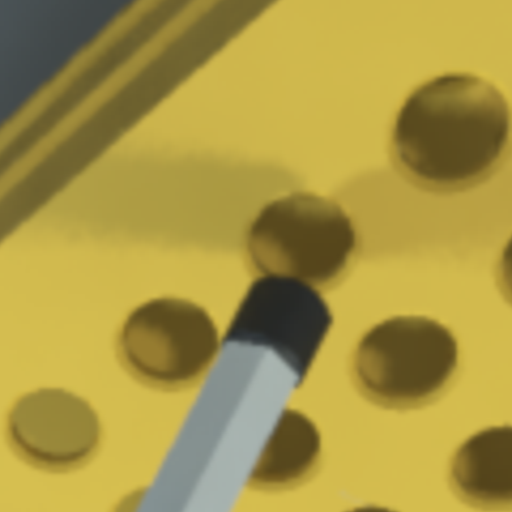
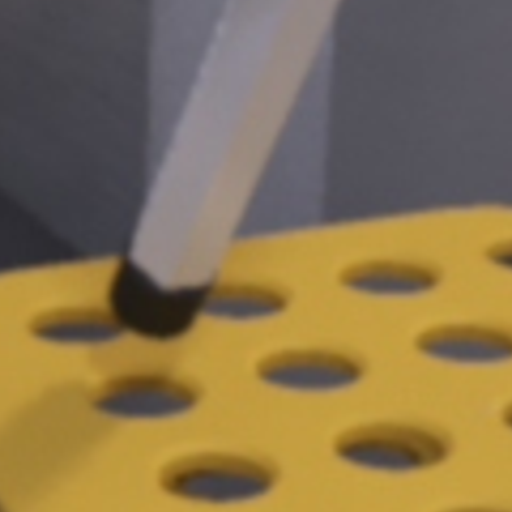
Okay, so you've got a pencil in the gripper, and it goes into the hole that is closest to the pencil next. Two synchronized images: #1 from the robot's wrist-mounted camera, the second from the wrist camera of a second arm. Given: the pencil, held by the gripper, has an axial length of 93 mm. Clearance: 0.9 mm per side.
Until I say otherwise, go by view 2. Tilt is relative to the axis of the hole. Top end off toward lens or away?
toward
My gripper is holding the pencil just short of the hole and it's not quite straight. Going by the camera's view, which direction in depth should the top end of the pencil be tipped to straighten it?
Away from the camera
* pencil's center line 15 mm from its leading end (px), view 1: (234, 412)
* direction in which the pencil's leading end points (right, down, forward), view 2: [-0.21, 0.51, 0.84]
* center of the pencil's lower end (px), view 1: (293, 300)
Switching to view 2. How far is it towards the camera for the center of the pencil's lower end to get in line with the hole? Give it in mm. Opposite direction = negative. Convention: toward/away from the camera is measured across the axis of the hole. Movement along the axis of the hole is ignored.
-0.5
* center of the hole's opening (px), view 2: (141, 390)
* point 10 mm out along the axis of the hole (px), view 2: (143, 304)
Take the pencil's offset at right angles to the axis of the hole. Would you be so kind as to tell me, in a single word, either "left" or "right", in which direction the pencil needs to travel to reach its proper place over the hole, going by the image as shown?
left
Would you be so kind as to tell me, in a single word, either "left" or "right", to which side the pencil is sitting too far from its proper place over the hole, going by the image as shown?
right
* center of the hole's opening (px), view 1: (300, 246)
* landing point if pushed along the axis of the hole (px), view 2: (148, 392)
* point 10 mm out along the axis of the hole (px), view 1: (296, 294)
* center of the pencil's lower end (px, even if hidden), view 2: (150, 308)
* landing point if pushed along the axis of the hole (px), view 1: (297, 252)
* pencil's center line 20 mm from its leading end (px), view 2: (203, 184)
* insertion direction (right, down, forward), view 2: [0.01, 0.86, 0.51]
